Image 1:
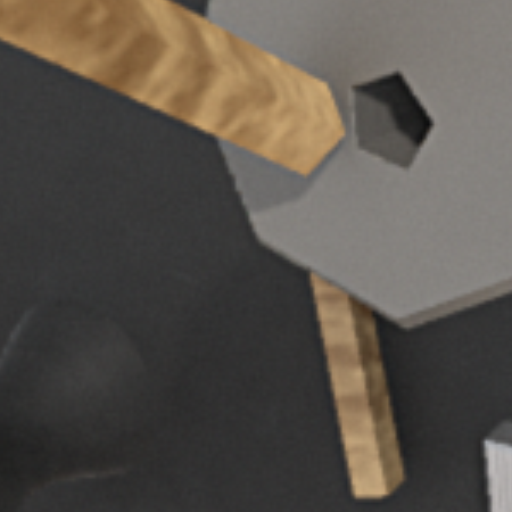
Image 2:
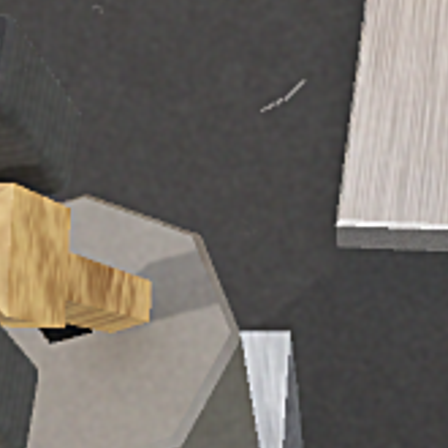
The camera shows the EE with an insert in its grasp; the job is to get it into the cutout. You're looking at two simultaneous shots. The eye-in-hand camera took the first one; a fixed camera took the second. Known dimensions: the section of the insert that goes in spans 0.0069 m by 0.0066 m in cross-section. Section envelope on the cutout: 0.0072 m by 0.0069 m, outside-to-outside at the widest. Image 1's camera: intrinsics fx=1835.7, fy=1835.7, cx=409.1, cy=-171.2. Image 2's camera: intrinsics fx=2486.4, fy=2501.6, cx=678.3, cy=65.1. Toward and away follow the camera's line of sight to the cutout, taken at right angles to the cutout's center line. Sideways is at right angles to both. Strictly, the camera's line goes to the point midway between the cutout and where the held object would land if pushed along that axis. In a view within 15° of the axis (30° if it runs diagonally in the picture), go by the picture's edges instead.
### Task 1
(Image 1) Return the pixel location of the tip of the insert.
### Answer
(304, 128)

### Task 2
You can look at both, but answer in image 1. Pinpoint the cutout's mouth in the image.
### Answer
(388, 120)

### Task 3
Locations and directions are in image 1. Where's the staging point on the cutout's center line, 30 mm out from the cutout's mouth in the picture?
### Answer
(118, 238)

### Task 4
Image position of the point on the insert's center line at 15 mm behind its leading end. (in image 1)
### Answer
(188, 72)

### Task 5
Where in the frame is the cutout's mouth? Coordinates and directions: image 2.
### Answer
(65, 313)

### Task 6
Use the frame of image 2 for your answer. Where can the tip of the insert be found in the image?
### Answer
(122, 300)

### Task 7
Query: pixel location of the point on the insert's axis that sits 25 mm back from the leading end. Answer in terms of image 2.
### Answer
(76, 287)

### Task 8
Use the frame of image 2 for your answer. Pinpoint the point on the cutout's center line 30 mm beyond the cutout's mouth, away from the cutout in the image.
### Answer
(22, 155)

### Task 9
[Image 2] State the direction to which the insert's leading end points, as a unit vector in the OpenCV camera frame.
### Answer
[-0.04, 0.15, 0.99]

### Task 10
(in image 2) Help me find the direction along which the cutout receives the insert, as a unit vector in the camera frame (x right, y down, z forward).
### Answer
[-0.06, 0.59, 0.80]

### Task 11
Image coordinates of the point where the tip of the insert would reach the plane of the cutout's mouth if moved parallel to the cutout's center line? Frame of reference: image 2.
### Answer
(124, 309)

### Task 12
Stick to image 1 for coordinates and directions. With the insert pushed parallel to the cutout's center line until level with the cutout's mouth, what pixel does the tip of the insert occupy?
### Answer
(318, 123)

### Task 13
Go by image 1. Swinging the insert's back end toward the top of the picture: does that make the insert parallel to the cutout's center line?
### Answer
no

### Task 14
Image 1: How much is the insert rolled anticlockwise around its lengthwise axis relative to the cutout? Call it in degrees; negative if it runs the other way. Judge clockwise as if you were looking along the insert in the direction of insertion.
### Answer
-2

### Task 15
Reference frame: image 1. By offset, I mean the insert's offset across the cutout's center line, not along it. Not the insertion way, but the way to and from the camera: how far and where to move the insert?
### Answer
6 mm closer to the camera

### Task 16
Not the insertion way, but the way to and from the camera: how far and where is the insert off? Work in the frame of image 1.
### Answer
6 mm too far from the camera

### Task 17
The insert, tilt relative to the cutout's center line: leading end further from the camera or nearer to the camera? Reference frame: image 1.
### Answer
further

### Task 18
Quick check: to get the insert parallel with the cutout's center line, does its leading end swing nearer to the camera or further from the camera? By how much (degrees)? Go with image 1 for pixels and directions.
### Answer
13 degrees nearer

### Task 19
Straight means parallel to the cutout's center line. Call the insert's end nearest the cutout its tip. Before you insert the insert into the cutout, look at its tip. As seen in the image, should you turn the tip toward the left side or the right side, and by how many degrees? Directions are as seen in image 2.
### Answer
The left side, 10 degrees
